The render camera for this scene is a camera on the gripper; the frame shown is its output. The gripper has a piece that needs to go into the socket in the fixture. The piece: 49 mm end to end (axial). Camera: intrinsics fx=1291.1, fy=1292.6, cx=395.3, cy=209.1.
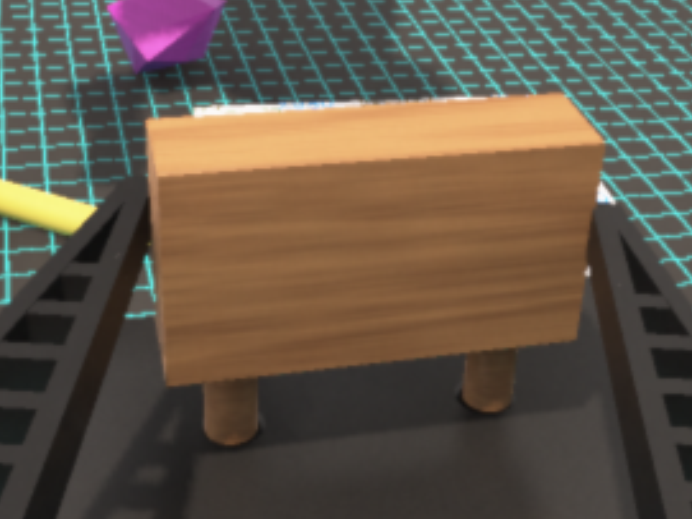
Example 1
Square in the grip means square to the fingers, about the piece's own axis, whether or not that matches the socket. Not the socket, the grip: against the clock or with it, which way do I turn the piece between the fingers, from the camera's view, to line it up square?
with
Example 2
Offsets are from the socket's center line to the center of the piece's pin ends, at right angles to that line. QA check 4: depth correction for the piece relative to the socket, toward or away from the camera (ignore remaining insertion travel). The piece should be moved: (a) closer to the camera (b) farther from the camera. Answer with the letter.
b
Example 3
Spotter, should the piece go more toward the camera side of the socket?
No
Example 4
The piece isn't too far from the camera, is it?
No, it isn't.
